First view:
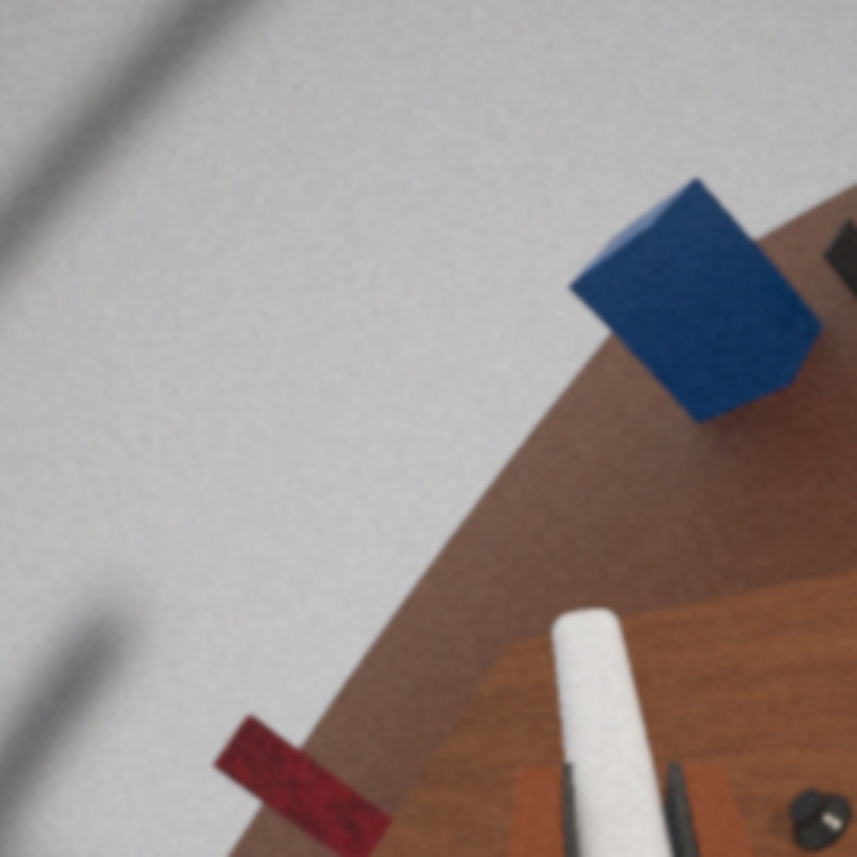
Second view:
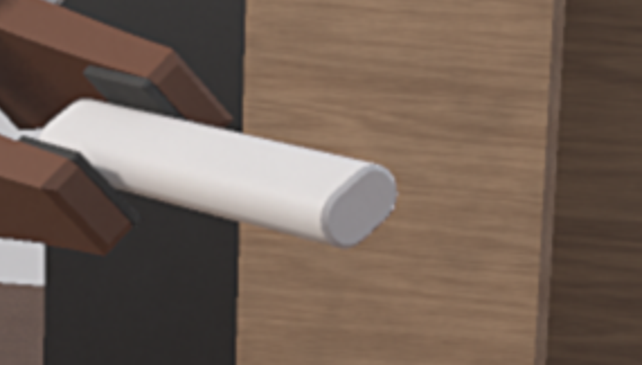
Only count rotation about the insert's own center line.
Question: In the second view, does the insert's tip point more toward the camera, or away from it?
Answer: toward
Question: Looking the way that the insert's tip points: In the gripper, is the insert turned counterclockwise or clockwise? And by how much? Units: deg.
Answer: 8° counterclockwise
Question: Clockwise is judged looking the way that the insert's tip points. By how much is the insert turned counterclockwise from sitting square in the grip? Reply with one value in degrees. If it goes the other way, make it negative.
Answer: +8
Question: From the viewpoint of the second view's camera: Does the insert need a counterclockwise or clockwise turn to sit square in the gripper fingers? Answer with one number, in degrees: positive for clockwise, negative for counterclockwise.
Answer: -8
